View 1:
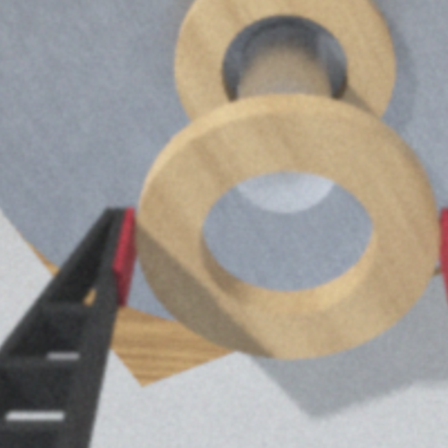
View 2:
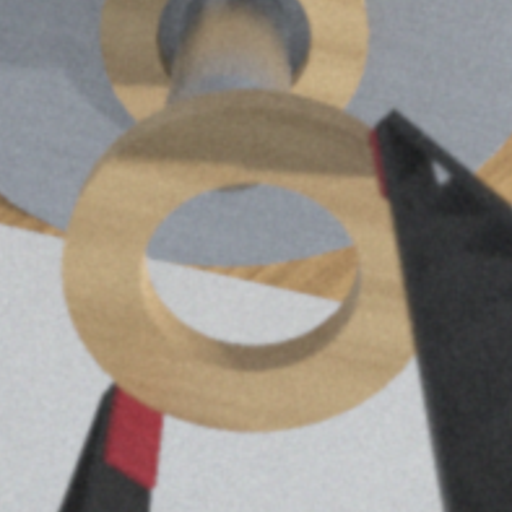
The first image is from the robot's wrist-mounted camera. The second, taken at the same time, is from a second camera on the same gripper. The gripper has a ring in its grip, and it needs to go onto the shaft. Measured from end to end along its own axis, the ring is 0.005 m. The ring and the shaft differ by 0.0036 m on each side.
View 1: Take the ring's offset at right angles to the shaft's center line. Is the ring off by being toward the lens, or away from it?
Toward the lens, 5.6 mm.
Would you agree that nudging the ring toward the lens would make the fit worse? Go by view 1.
Yes
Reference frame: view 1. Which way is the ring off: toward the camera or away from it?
Toward the camera, 5.6 mm.
